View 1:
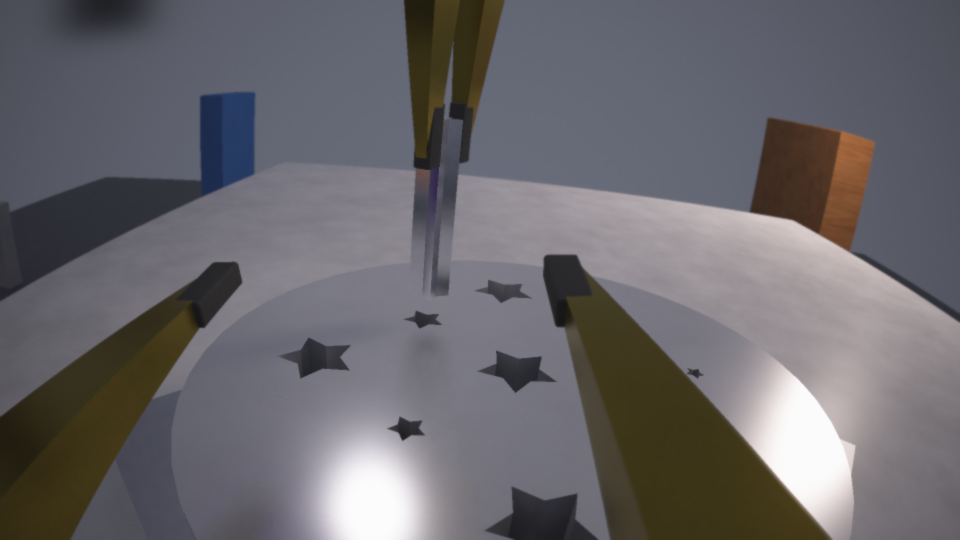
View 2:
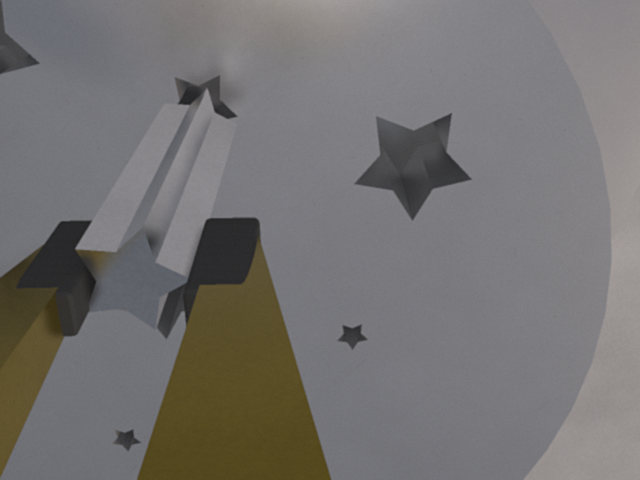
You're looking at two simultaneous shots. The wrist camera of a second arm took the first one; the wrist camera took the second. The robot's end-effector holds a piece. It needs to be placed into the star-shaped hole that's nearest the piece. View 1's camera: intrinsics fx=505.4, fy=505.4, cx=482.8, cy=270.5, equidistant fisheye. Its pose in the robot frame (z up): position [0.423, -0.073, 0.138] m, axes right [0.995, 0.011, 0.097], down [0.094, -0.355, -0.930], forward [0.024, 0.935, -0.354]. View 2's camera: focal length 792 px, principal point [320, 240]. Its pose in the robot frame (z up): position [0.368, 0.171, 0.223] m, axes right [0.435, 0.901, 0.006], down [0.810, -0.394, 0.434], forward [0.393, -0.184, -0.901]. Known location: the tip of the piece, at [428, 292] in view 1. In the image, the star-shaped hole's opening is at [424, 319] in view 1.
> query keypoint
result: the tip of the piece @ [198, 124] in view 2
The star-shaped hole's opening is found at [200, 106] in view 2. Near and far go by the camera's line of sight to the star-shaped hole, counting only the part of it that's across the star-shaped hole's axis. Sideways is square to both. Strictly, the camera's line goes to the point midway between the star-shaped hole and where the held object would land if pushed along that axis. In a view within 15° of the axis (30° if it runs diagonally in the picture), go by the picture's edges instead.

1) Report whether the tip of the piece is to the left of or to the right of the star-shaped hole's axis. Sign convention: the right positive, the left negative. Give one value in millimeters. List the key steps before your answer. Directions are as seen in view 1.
Tip at [428, 292], star-shaped hole at [424, 319]
Gap along the axis ≈ 12.5 mm
Pushed straight in, it lands at [426, 318]
Its miss has a component of 2.5 px to the right
Scale that way ≈ 2.3 px/mm
Offset = 2.5 / 2.3 = 1.1 mm
=> 1.1
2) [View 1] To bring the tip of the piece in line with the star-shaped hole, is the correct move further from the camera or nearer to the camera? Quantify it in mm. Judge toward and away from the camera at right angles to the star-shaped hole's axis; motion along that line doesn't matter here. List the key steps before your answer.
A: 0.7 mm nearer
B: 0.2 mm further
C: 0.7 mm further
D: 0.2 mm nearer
View 1: tip at [428, 292], star-shaped hole at [424, 319]
View 2: tip at [198, 124], star-shaped hole at [200, 106]
Let g be the gap along the axis, d the offset away from view 1's camera, and s the offset to the right in view 1
s ≈ 1.1 mm
In view 1 it looks 11.5 mm out along the axis: 0.89 g + 0.45 d = 11.5
In view 2 it looks 3.9 mm out along the axis: 0.31 g - 0.81 d + 0.5 s = 3.9
Solving: g = 12.6 mm, d = 0.7 mm
=> A
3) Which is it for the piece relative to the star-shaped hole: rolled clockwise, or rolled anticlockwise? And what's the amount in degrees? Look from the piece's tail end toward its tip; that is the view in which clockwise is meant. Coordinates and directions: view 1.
17° anticlockwise
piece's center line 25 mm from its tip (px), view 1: [431, 236]
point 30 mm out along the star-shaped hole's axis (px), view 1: [427, 254]
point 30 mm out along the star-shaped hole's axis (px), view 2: [181, 147]
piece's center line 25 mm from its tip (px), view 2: [181, 163]
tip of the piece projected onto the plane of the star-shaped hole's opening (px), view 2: [205, 109]
